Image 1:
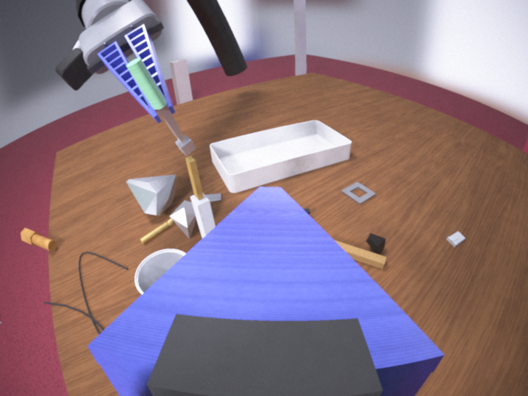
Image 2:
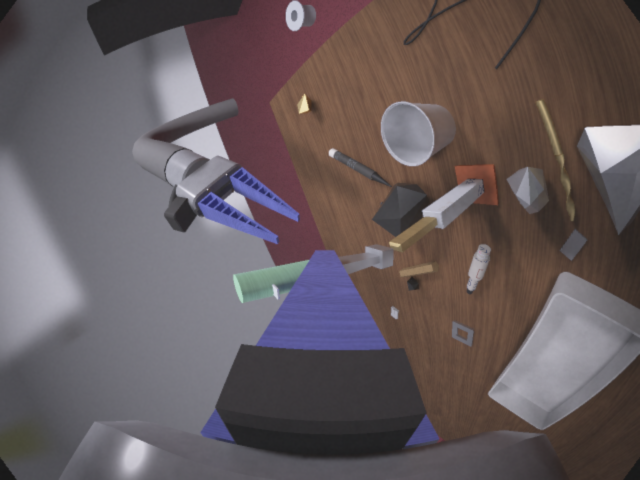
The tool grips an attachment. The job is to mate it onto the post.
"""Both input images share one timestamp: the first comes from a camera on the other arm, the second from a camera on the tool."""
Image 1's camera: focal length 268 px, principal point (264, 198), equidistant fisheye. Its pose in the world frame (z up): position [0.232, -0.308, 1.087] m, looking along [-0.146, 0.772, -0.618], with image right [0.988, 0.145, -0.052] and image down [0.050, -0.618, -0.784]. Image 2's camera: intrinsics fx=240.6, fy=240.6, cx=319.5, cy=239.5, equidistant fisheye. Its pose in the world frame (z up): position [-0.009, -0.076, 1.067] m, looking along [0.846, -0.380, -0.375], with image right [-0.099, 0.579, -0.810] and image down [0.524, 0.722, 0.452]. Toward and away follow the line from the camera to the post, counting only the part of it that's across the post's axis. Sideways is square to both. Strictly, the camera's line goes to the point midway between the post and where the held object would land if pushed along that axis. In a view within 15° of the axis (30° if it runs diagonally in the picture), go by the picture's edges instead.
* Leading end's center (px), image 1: (188, 149)
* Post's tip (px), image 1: (190, 157)
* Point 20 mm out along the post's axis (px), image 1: (185, 139)
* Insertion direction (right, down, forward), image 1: [0.05, 0.78, 0.62]
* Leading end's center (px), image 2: (384, 254)
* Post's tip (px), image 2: (394, 248)
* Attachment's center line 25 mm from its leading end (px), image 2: (355, 262)
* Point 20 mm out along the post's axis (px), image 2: (374, 262)
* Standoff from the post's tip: 10 mm
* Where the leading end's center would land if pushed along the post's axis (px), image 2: (394, 248)
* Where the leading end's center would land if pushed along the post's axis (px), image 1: (190, 158)
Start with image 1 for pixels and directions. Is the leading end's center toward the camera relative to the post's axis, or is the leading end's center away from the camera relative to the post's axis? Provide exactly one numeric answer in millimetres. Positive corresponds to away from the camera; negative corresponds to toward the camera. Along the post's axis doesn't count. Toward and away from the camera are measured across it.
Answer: 0
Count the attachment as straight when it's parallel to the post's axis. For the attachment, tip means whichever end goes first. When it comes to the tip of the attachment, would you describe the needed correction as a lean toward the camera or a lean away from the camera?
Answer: Toward
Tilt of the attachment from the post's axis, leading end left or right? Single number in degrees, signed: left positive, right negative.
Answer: -18
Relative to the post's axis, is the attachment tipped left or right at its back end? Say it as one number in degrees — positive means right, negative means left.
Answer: -18
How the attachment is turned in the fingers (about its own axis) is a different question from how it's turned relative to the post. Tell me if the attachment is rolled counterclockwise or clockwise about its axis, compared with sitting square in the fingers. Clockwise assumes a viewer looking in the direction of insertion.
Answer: Counterclockwise
